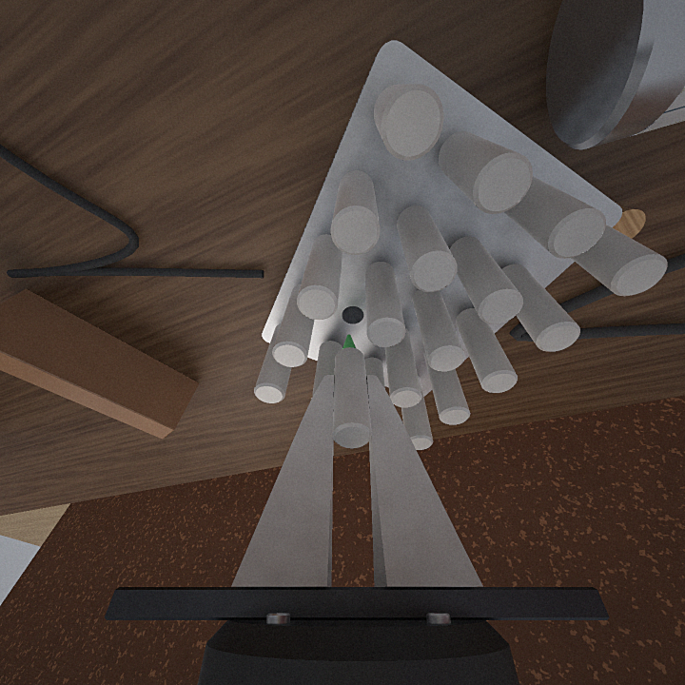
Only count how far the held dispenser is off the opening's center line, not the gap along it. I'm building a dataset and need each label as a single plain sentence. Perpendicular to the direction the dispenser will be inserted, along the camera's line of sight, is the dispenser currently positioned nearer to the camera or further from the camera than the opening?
It is positioned further from the camera.
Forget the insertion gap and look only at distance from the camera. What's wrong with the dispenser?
Too far from the camera.
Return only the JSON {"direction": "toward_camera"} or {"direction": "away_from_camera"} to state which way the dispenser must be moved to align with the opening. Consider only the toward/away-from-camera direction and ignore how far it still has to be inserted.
{"direction": "toward_camera"}
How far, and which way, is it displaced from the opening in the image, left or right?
1.7 mm left
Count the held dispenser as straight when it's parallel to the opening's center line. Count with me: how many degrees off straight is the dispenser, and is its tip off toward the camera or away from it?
6 degrees, away from the camera.
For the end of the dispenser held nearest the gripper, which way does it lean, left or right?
right
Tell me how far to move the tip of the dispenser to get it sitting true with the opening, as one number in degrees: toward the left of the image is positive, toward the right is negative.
-2°
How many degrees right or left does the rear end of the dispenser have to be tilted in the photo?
2° left.
